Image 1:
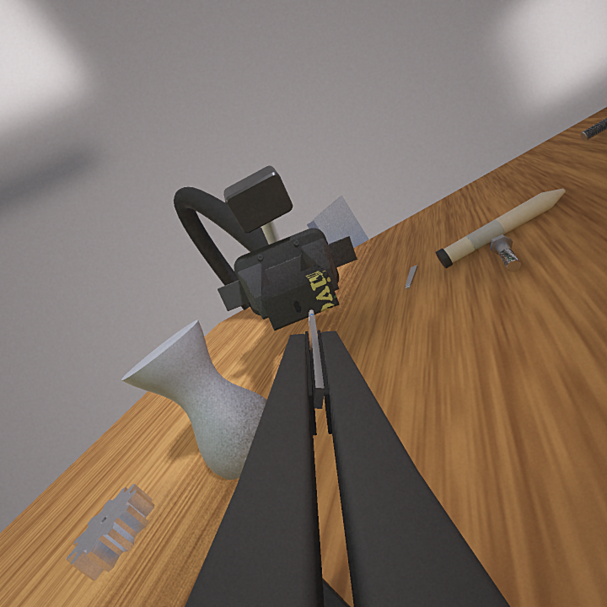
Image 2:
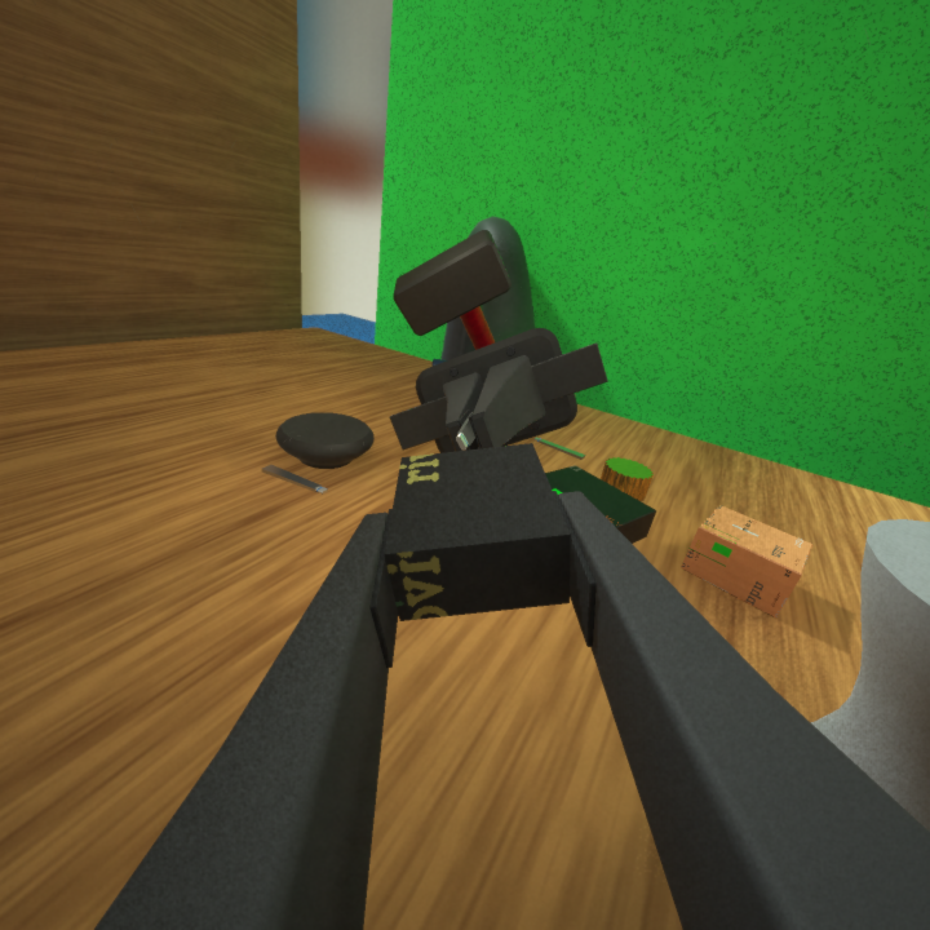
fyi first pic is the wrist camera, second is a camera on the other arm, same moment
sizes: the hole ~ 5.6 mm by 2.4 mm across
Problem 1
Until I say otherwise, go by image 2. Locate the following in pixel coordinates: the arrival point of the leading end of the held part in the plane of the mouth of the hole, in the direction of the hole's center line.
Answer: [464, 480]
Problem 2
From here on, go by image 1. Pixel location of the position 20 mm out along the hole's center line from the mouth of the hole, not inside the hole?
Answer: [301, 318]
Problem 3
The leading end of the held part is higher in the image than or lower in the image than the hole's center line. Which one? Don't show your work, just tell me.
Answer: higher
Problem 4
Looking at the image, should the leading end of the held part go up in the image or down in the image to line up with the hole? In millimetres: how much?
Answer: 1.8 mm down
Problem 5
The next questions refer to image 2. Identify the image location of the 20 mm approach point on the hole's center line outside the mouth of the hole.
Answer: [473, 447]
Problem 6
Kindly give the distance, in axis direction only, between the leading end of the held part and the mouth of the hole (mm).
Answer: 23.0
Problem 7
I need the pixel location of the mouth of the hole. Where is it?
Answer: [478, 480]
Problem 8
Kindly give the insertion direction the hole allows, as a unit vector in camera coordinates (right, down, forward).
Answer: [0.04, 0.47, -0.88]
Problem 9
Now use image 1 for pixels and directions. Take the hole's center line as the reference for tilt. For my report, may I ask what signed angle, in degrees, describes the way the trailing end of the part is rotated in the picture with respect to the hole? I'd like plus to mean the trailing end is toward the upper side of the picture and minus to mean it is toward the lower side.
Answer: -16°
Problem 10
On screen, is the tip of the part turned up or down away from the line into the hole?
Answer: up
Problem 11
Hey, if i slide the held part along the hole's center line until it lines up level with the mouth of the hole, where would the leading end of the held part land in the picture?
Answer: [305, 303]
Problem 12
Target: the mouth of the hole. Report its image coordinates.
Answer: [297, 307]
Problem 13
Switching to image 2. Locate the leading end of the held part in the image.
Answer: [461, 443]
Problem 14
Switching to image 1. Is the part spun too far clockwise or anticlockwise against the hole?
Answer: clockwise
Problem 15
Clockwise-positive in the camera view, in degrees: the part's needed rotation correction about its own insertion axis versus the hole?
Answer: -24°
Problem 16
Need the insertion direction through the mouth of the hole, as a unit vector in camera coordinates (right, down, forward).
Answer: [-0.10, -0.20, 0.97]
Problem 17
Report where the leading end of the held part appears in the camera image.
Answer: [311, 315]
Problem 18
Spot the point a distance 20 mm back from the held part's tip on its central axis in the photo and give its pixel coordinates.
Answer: [314, 345]
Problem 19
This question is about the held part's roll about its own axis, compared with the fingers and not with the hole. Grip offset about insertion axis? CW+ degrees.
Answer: +9°
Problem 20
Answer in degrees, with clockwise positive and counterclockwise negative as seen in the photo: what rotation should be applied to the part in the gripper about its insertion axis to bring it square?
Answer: -9°
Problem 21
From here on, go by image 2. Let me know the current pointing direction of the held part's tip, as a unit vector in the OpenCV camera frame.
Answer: [-0.14, 0.27, -0.95]
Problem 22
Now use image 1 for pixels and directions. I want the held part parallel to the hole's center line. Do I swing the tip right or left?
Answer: left
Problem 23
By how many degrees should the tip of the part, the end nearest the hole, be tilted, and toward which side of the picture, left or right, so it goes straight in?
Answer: 4° to the left
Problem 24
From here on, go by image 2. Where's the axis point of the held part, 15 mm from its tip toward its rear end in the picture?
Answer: [467, 433]
